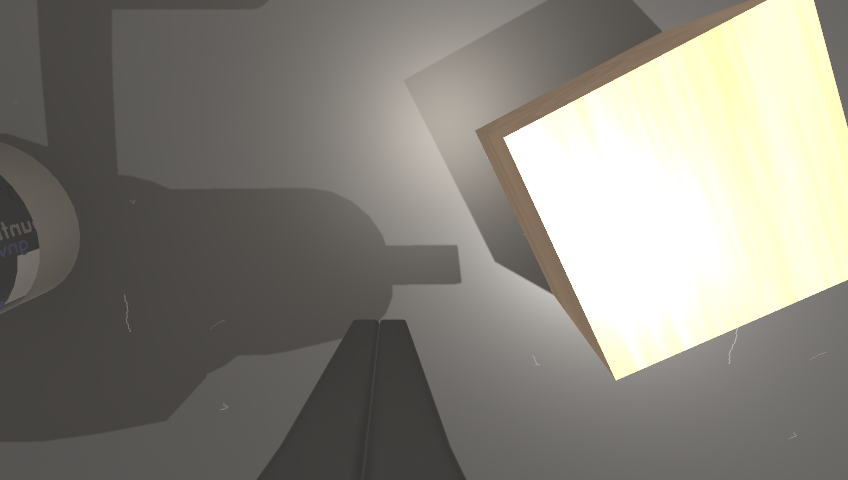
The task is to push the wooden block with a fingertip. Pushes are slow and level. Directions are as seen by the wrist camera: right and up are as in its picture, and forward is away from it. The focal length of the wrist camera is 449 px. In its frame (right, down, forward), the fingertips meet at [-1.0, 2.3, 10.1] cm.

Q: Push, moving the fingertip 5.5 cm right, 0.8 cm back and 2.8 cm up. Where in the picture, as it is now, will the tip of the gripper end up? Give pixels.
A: [645, 215]

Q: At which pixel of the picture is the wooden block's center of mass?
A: [642, 185]

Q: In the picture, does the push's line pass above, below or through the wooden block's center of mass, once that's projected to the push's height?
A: Through it

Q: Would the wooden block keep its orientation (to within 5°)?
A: Yes
